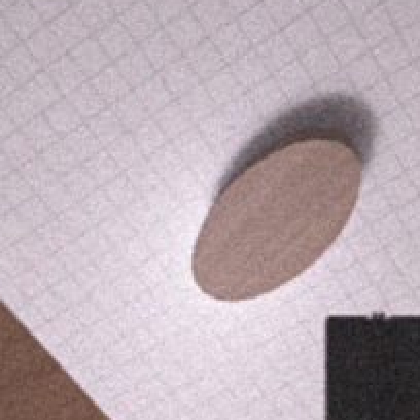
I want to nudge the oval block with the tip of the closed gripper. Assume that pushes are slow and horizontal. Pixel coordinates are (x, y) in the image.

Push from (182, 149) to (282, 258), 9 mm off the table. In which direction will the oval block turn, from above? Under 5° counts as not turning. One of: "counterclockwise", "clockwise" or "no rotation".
counterclockwise
